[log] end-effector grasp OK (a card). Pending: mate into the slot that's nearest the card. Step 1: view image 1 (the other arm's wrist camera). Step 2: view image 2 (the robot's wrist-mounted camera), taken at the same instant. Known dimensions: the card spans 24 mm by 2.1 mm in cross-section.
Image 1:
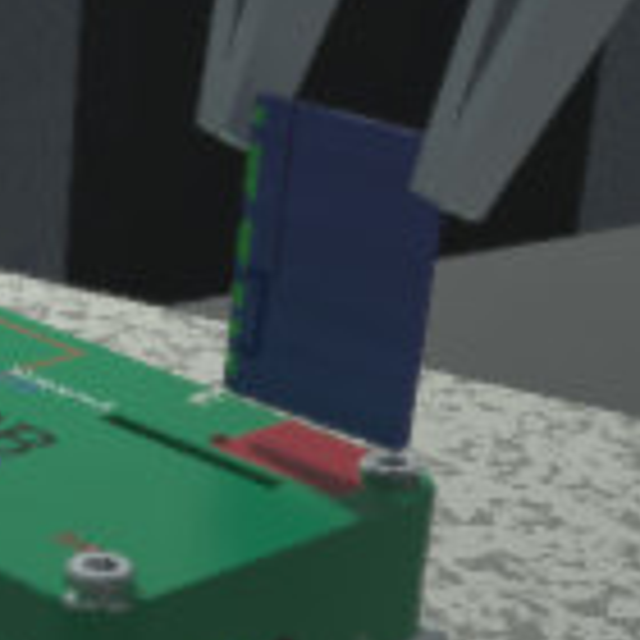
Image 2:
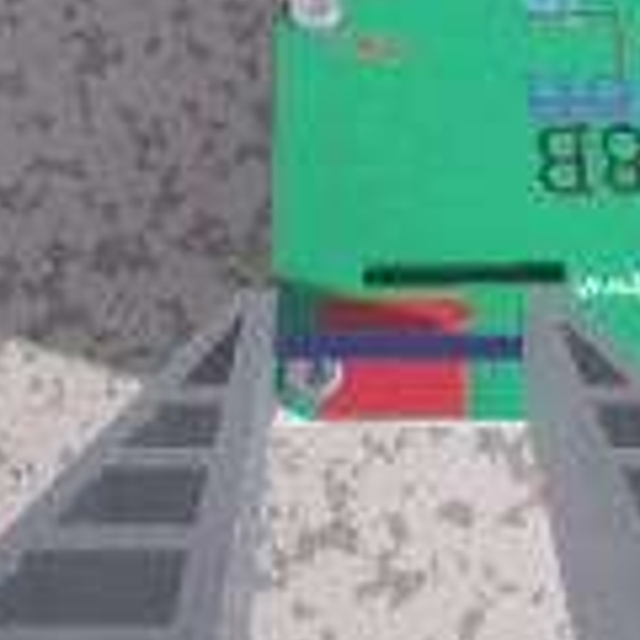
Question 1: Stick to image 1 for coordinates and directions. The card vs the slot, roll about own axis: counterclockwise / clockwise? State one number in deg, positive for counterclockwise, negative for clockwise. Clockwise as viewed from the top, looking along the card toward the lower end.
0
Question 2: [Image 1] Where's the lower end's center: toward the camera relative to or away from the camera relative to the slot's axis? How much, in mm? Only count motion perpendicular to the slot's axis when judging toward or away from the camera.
toward, 0.1 mm
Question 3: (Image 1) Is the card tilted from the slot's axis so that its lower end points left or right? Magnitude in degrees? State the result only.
left, 1°
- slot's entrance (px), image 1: [191, 449]
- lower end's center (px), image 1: [313, 419]
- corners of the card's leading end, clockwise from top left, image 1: [221, 390], [234, 387], [408, 450], [396, 453]
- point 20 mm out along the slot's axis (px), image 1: [206, 267]
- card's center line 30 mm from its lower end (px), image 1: [349, 136]
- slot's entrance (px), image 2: [463, 273]
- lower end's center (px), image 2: [385, 341]
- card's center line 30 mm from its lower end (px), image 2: [398, 346]
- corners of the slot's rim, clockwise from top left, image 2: [363, 263], [563, 262], [564, 283], [363, 284]
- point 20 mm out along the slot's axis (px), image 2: [476, 256]
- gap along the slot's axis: 4.6 mm
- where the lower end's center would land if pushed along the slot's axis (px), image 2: [384, 343]
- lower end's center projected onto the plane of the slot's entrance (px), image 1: [308, 460]
